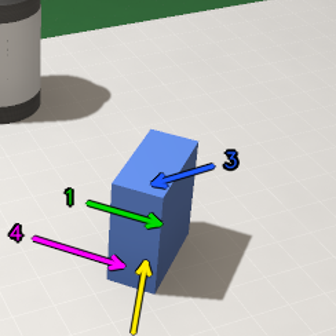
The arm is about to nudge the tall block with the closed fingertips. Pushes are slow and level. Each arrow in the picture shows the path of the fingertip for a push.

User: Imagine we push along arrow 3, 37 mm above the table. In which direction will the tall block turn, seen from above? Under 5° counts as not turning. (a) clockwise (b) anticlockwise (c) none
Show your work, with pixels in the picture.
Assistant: The push goes from (212, 166) to (153, 183).
In the picture, it goes mostly left.
The center of mass is at (152, 210). Projected to the push's height, it's at (153, 206).
The push's line passes above the center of mass.
Pushing left, above the center of mass, turns it counterclockwise.
Answer: b
